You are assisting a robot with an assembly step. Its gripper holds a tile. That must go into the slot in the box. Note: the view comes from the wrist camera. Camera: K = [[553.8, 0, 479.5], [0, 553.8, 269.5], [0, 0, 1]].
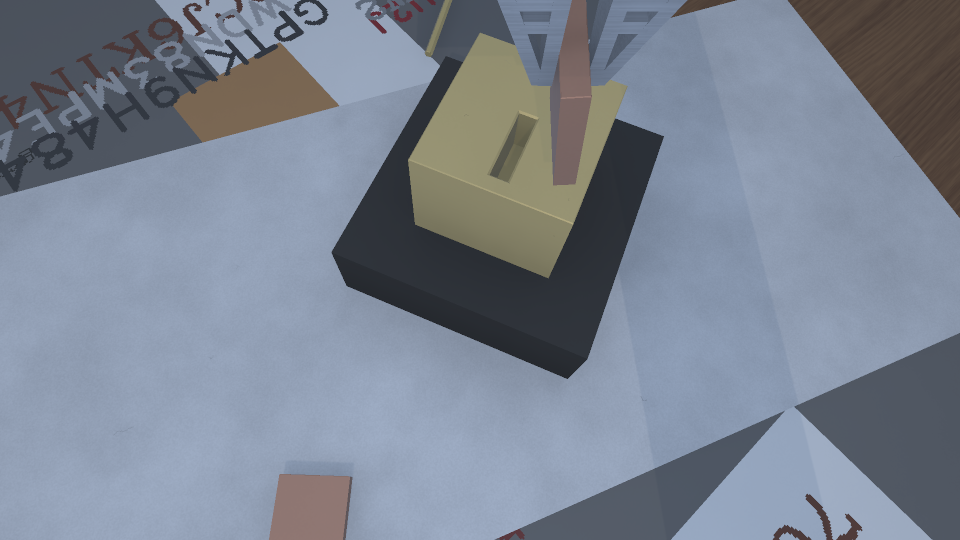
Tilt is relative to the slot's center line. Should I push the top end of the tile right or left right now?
Right
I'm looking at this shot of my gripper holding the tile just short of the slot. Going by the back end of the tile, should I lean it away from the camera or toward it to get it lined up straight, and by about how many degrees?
Away from the camera, 11°
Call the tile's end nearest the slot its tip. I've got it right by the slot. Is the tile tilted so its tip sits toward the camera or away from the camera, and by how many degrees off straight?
Tip away from the camera, 11°
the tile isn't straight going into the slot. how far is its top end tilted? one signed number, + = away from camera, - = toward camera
-11°
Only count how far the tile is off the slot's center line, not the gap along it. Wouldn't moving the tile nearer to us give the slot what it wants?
No
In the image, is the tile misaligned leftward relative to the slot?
No
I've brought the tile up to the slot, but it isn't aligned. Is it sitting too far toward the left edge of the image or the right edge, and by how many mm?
The right edge, 14.2 mm
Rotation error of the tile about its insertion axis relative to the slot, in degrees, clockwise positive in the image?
-23
